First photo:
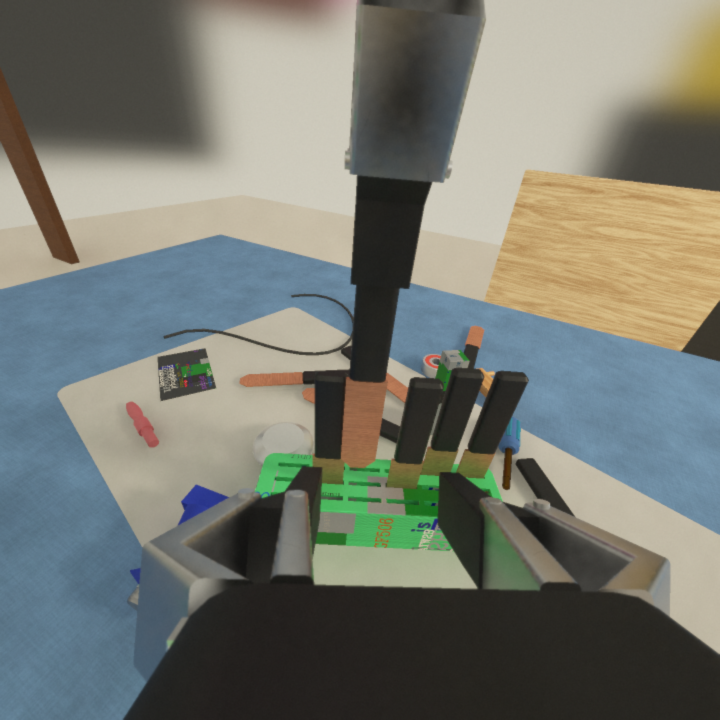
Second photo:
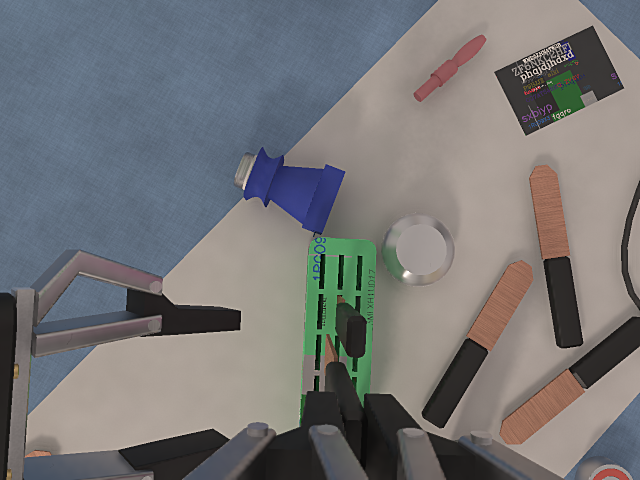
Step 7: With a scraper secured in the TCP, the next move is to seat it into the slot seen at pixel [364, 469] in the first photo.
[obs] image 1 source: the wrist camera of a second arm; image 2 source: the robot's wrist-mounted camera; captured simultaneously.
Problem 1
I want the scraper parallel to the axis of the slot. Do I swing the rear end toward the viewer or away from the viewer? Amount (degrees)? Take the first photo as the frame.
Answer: 0.0°
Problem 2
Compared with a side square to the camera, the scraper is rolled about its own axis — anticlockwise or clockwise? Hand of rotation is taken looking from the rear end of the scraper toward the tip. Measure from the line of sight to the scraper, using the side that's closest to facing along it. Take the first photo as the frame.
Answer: Anticlockwise
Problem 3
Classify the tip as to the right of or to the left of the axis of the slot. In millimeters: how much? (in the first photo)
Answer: Left, 5.3 mm
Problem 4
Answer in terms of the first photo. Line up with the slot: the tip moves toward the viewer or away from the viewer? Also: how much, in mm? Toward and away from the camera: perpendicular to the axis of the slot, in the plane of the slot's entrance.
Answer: Away, 21.5 mm
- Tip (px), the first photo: (357, 467)
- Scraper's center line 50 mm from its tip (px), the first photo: (363, 407)
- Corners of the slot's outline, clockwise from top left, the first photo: (349, 466), (380, 468), (380, 472), (349, 470)
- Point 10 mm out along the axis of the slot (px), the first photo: (365, 460)
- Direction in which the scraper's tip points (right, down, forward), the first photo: [-0.08, 0.82, 0.57]
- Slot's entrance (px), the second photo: (355, 354)
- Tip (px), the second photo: (325, 350)
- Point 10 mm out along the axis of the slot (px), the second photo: (357, 357)
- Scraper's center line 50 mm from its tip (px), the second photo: (331, 371)
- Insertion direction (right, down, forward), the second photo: [-0.04, 0.04, 1.00]
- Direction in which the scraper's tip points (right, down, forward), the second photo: [-0.04, 0.04, 1.00]
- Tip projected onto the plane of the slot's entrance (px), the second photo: (323, 340)
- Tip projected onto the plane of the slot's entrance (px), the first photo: (353, 495)
